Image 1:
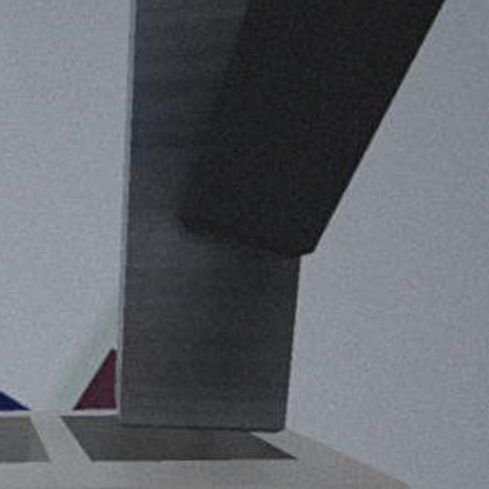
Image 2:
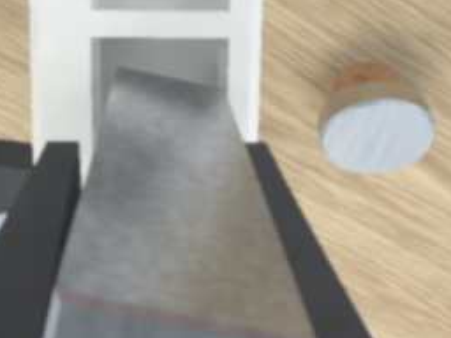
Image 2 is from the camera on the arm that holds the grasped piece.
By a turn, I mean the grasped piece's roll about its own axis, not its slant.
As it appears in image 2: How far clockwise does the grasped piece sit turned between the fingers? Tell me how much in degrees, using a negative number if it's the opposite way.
12
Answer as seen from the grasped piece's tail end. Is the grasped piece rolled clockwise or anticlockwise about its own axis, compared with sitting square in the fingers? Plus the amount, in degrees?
12° clockwise
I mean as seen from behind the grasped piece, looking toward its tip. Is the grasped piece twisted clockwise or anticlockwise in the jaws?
Clockwise
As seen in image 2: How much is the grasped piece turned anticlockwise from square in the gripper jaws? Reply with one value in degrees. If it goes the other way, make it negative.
-12
